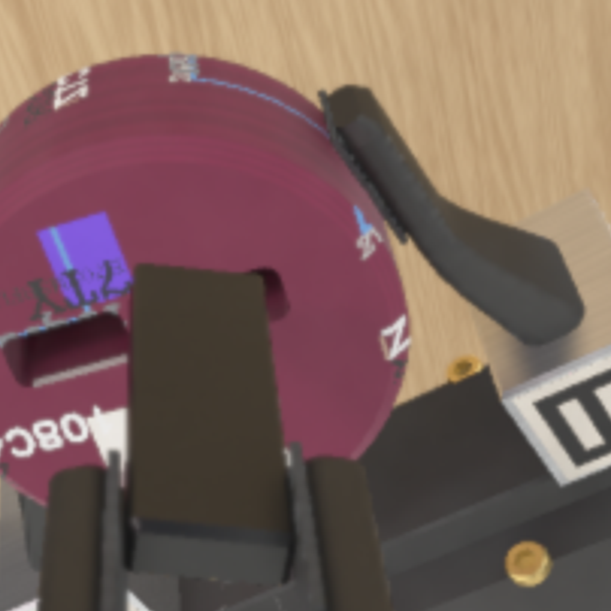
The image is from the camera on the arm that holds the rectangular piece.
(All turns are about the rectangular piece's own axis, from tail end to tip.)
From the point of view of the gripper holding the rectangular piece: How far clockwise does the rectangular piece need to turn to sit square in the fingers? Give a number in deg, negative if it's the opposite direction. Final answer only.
-10
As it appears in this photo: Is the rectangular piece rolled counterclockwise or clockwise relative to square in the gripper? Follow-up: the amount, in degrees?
10° clockwise
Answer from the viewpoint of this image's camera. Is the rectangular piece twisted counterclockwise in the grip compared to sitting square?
No
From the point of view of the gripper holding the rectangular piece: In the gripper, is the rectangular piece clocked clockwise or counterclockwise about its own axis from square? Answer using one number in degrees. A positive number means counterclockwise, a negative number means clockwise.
-10
